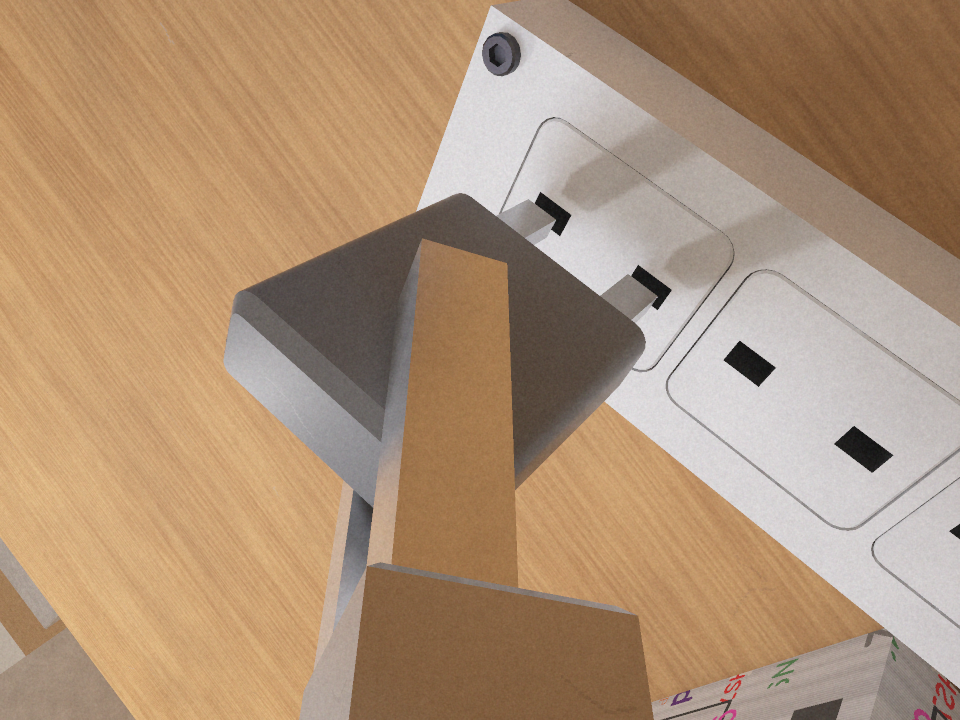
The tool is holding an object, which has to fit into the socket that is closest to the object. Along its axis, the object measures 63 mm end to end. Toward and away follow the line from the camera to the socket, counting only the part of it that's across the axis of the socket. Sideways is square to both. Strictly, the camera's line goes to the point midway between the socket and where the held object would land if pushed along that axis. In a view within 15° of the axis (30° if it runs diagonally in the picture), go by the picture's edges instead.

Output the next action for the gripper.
It's lined up and straight, so guide it straight in.
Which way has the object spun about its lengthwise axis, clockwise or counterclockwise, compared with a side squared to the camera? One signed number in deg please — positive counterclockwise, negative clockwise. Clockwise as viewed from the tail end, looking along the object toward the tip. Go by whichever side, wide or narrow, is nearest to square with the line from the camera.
22
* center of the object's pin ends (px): [587, 254]
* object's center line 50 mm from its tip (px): [402, 381]
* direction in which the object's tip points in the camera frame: [0.57, -0.42, 0.71]
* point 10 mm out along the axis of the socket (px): [570, 269]
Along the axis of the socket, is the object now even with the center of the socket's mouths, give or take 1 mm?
no
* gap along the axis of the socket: 0.35 cm
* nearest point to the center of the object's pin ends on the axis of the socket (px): [588, 256]
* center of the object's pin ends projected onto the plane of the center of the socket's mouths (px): [597, 247]
